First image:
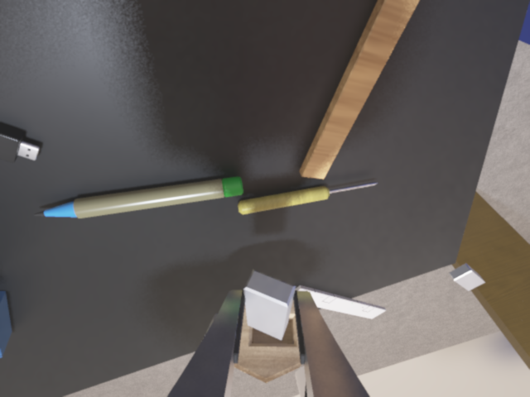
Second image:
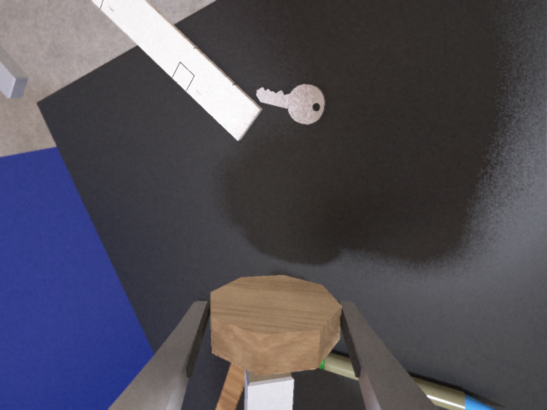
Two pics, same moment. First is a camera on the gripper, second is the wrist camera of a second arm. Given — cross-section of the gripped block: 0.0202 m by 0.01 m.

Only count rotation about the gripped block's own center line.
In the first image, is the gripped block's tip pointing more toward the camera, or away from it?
Away
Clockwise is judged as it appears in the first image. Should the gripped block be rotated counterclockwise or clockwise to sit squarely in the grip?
Counterclockwise
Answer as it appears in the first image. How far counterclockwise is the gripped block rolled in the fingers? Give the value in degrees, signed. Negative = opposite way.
-22
